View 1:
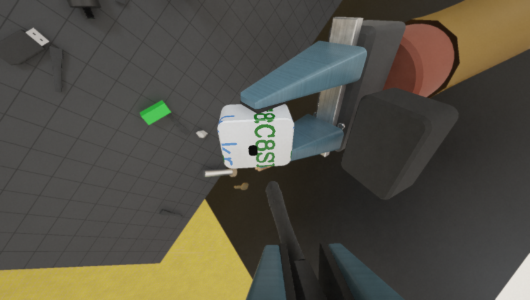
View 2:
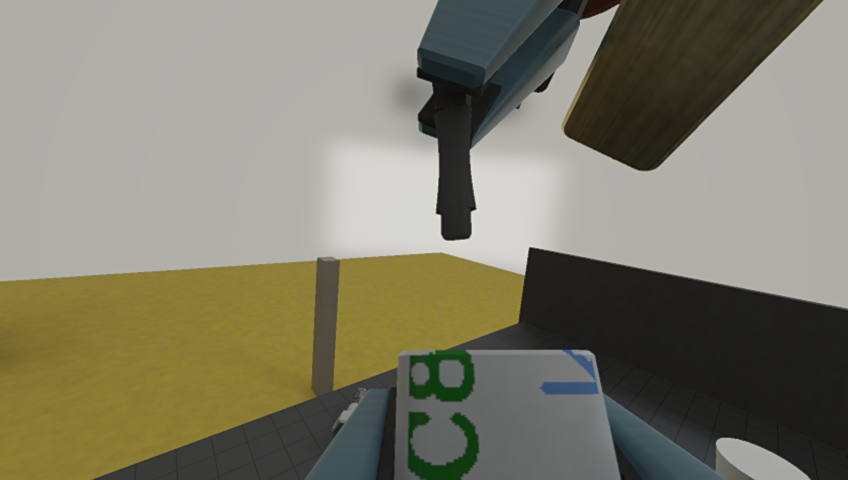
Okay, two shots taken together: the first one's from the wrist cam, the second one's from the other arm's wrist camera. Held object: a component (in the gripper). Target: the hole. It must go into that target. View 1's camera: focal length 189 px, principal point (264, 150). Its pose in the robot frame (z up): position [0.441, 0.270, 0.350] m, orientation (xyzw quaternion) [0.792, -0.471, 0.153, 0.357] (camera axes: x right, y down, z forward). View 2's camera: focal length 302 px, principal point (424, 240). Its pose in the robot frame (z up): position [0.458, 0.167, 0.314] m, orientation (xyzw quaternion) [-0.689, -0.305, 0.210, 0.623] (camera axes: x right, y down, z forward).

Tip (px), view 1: (271, 185)
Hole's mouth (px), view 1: (253, 150)
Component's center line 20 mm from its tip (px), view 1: (286, 235)
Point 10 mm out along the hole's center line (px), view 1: (253, 165)
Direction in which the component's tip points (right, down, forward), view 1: [-0.20, -0.60, 0.77]
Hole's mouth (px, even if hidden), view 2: (464, 356)
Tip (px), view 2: (456, 238)
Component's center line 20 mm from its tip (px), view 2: (453, 146)
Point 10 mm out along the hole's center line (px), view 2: (461, 301)
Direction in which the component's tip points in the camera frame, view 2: [0.00, 0.96, -0.28]
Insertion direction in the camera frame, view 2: [0.00, 0.92, -0.40]
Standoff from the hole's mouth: 20.9 mm
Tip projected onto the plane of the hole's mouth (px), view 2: (461, 354)
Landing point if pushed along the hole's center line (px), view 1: (266, 151)

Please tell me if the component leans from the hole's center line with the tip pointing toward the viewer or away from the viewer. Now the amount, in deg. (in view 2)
Away, 7°

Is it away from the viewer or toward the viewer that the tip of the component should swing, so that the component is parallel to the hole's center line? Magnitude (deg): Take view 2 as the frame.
Toward, 7°

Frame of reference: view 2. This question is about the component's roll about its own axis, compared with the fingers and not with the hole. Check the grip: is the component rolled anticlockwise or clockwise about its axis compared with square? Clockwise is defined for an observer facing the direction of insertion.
Clockwise

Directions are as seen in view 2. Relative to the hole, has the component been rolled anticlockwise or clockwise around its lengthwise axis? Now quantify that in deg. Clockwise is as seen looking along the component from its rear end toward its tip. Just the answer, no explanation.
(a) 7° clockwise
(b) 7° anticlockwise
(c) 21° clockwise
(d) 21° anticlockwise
c

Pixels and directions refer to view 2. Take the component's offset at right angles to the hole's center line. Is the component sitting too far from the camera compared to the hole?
No

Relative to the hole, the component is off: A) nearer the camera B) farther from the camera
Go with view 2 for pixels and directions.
A

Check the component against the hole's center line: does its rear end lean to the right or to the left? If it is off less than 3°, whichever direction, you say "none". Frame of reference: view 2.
none

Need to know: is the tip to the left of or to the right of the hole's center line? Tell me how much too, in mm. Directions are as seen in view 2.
Left, 0.4 mm

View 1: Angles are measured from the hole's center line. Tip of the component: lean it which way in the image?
Right
